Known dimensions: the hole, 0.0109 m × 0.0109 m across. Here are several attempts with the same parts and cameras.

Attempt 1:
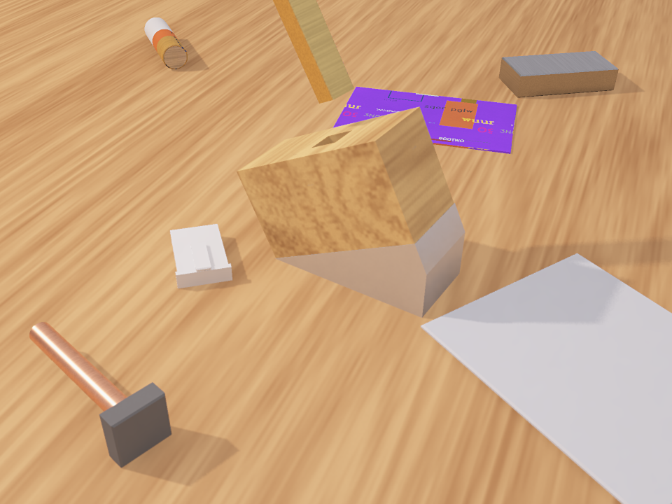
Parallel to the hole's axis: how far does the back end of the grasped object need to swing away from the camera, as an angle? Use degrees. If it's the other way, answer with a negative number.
-2
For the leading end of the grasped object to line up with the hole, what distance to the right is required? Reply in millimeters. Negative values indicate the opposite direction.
-7.0
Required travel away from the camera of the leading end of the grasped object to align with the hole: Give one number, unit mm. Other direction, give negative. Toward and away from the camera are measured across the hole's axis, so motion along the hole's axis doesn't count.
-8.5

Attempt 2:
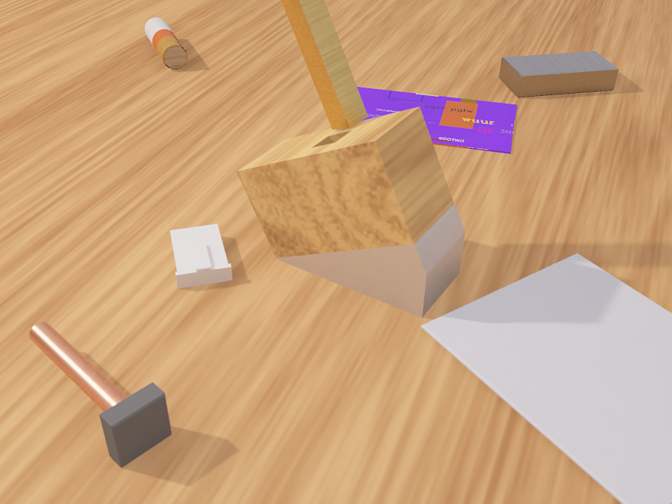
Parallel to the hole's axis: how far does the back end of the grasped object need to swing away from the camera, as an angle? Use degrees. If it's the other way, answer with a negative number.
+2
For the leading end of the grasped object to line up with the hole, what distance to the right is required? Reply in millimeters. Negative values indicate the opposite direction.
-8.0
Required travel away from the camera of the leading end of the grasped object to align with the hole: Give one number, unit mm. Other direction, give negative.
-10.3

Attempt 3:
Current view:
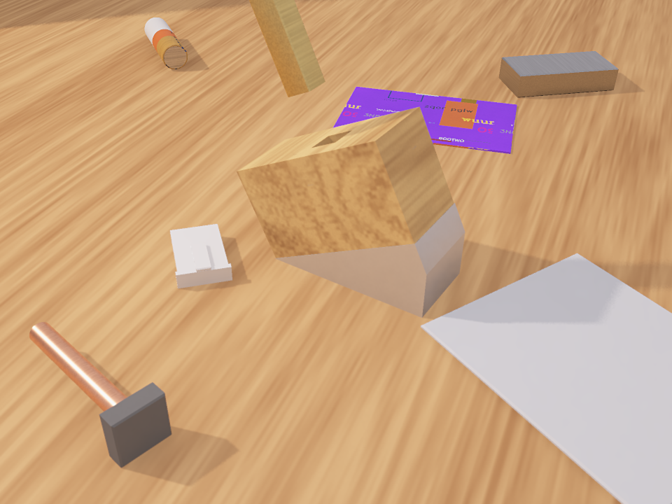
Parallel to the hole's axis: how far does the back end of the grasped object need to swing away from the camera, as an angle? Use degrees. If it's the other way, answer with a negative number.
+1
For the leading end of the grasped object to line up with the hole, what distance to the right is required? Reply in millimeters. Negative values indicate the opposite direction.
+1.5
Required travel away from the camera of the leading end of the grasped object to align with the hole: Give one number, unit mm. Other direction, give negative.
+1.5

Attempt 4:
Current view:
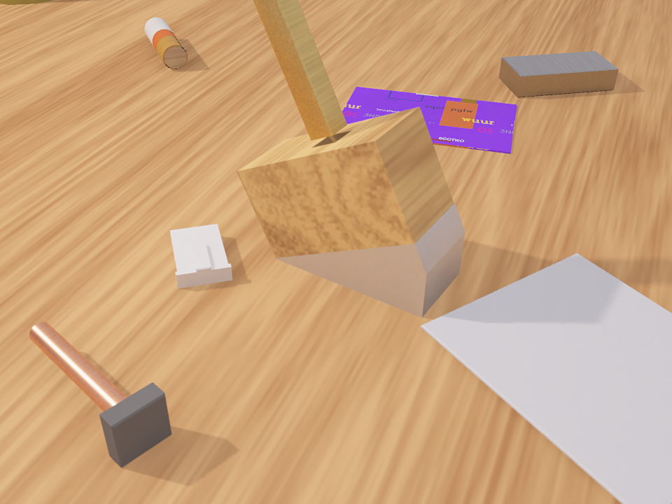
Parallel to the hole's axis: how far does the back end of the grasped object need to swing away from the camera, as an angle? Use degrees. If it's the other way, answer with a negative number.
0
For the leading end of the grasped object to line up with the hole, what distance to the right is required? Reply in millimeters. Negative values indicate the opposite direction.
0.0
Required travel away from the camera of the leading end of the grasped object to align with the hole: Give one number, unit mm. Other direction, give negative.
0.0

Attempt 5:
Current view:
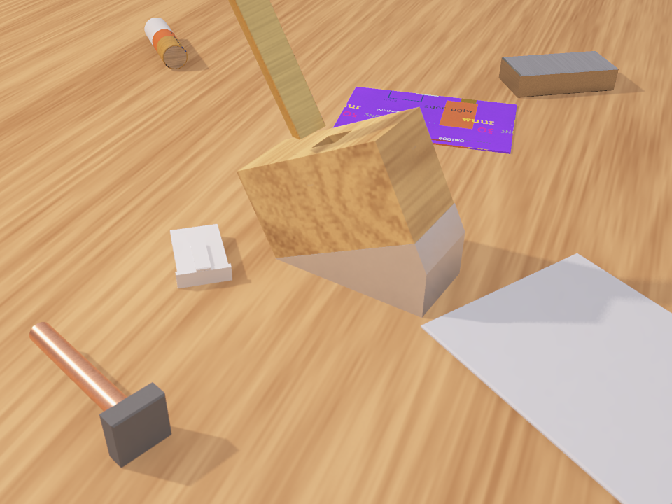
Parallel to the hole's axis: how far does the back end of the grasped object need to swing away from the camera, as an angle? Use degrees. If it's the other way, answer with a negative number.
+3
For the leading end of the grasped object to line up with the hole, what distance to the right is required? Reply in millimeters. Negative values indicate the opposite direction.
+6.1
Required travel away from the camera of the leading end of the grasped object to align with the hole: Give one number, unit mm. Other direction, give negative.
+6.6

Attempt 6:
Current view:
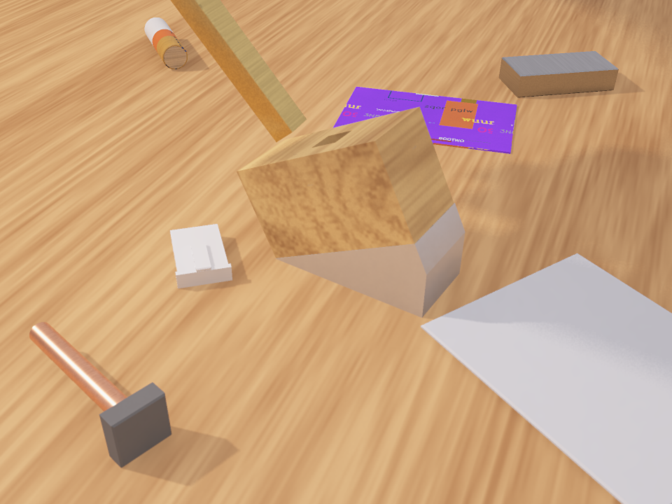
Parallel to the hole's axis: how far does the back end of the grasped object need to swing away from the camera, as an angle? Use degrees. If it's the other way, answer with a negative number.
-4
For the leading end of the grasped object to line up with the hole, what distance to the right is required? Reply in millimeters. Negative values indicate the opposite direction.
+11.8
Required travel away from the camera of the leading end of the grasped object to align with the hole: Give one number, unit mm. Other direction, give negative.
-11.3

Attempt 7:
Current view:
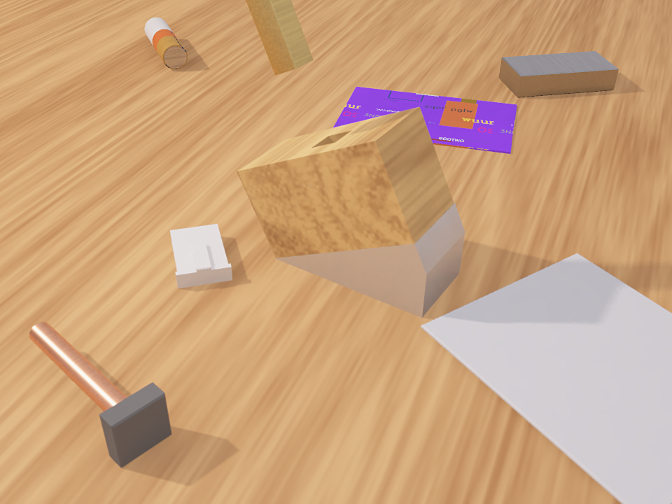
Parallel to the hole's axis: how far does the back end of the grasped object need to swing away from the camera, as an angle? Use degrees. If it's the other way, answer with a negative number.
-1
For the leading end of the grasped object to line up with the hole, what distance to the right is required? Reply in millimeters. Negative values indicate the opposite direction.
+2.7
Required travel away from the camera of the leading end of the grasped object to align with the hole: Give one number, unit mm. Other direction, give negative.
+3.0

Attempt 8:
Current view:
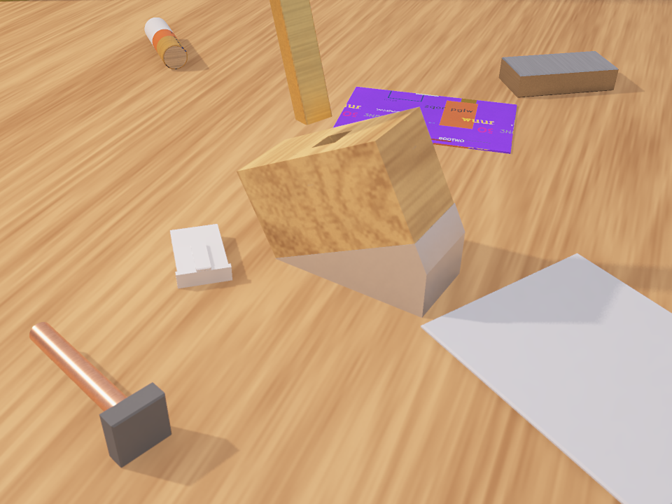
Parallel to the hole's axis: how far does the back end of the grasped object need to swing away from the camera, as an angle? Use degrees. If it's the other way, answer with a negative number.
+9
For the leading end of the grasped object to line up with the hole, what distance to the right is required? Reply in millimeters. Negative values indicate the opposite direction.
+3.0
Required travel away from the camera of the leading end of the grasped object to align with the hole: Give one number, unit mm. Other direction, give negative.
-3.2
